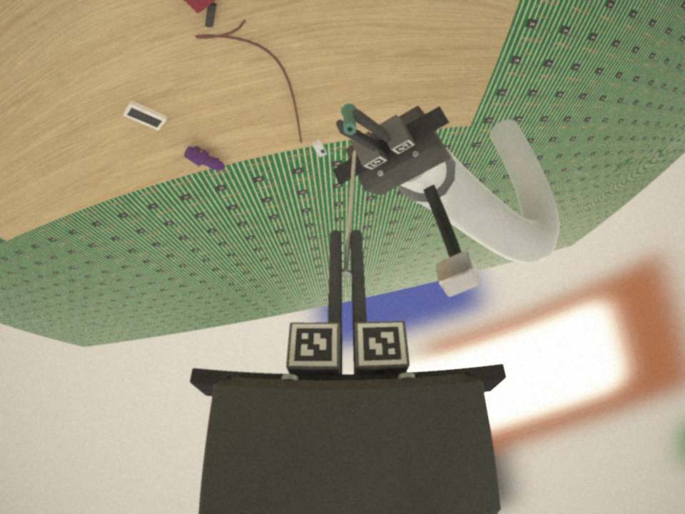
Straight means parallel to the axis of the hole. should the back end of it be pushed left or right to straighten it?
right
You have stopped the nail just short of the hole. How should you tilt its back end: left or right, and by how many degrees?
Right, 5°
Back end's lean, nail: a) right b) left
b
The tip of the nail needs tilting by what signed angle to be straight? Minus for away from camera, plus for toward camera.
-12°
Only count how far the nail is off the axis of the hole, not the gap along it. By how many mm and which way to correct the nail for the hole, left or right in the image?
2.0 mm left
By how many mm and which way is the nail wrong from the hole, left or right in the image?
2.0 mm right
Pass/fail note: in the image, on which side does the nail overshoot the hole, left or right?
Right
